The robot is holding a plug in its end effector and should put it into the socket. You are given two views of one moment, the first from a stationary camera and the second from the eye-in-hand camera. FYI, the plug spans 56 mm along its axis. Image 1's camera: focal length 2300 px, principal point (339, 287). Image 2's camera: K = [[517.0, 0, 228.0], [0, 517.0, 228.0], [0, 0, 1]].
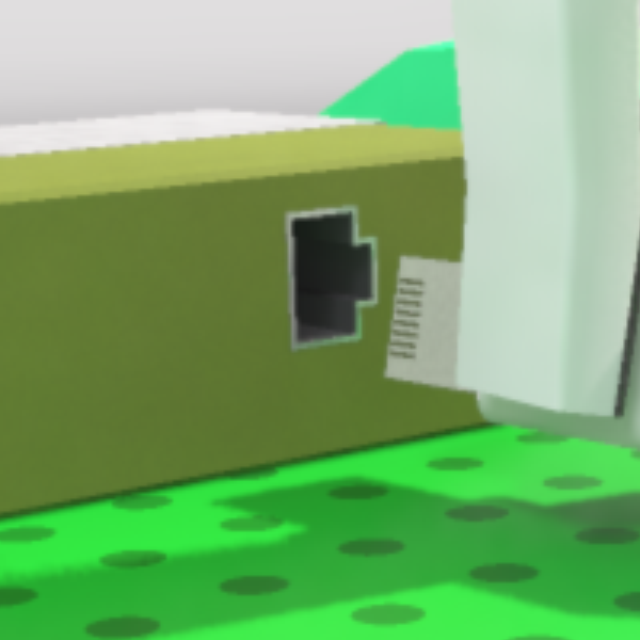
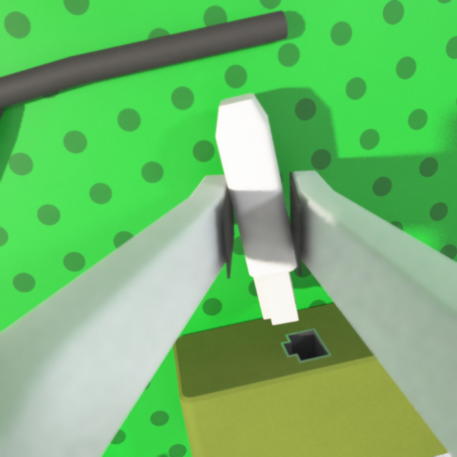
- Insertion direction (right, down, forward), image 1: [-0.58, -0.10, 0.81]
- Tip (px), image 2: (284, 311)
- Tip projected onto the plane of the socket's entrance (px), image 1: (360, 309)
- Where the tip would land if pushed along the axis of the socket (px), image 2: (287, 340)
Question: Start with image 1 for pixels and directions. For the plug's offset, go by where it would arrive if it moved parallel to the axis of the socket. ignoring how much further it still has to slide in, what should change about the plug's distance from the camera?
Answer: make it closer
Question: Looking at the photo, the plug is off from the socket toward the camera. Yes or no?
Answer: No
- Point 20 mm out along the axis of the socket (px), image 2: (300, 276)
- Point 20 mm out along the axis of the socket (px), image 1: (450, 297)
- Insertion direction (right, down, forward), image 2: [0.14, 0.92, 0.35]
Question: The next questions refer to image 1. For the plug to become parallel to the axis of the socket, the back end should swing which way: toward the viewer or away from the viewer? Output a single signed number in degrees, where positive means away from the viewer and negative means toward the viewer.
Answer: -5
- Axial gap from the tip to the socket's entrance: 9.1 mm
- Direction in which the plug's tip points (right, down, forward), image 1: [-0.65, -0.09, 0.75]
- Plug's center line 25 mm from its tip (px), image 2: (264, 224)
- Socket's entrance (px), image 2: (307, 344)
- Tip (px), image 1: (416, 319)
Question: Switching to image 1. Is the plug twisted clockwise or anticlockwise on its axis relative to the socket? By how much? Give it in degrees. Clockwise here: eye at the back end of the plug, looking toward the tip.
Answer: 12° clockwise
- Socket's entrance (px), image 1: (324, 277)
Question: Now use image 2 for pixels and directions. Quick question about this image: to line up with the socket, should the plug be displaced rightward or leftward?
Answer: It should be displaced rightward.
